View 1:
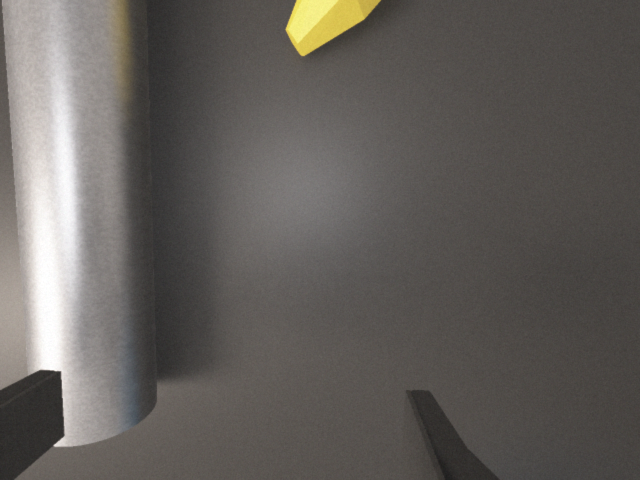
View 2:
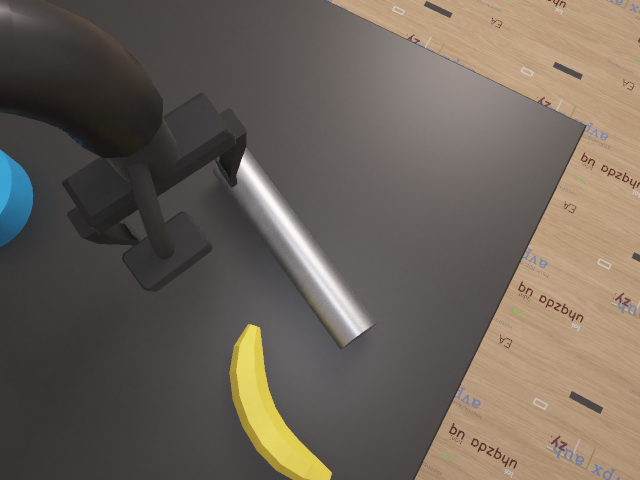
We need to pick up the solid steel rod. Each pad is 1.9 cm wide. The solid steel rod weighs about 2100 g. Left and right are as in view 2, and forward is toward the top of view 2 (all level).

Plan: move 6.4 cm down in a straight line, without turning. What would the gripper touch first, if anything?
The solid steel rod
